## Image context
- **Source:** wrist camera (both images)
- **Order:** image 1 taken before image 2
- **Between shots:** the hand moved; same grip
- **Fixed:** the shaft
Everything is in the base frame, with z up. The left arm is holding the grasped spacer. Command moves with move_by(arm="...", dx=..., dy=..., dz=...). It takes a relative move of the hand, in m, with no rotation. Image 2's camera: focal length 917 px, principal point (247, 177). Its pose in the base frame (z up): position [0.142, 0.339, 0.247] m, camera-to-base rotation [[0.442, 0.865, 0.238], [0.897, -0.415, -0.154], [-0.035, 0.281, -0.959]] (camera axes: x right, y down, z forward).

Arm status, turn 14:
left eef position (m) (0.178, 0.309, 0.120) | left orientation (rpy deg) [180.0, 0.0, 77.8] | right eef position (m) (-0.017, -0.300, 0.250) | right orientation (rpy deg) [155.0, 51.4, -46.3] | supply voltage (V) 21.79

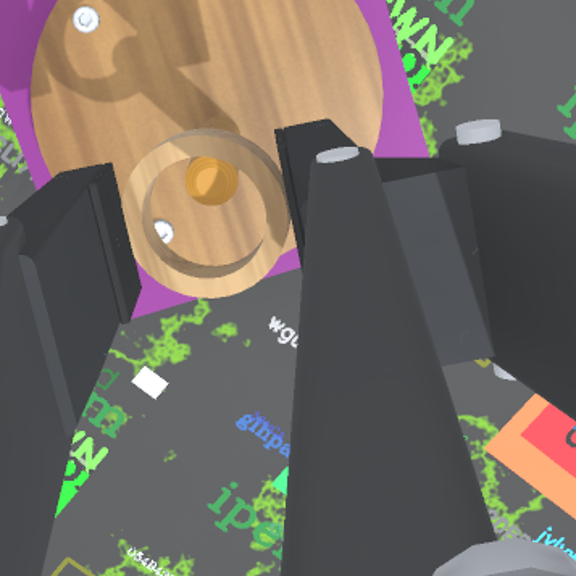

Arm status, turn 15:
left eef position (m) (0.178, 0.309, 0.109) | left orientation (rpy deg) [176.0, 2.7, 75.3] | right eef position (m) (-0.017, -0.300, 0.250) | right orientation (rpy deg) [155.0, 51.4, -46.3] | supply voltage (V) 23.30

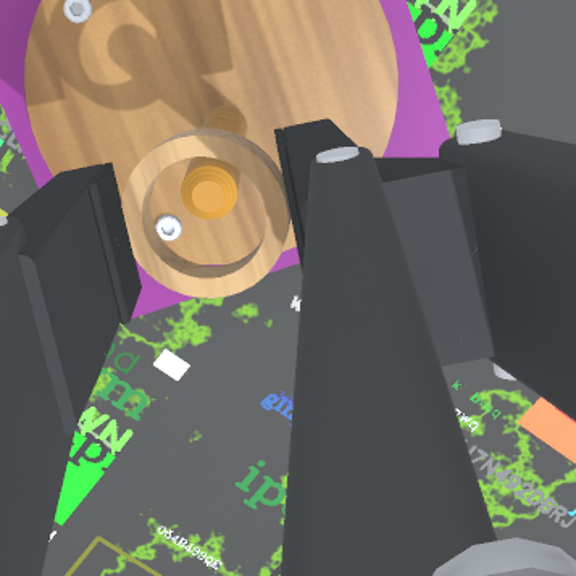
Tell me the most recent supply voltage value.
23.30 V

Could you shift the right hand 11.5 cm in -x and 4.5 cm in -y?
move_by(arm="right", dx=-0.115, dy=-0.045, dz=0.000)
